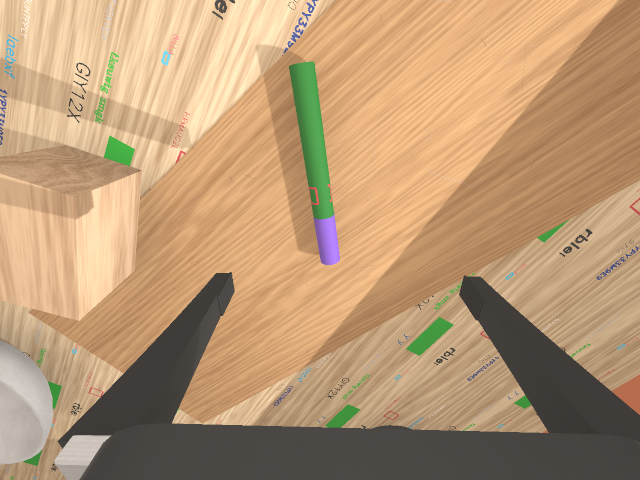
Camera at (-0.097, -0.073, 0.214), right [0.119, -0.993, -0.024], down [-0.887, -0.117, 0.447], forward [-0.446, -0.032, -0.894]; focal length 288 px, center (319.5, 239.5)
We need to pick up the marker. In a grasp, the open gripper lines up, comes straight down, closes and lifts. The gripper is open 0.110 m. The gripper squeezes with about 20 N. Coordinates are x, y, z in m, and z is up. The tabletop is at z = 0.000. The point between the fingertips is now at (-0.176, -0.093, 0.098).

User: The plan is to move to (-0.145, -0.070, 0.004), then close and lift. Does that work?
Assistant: Yes.
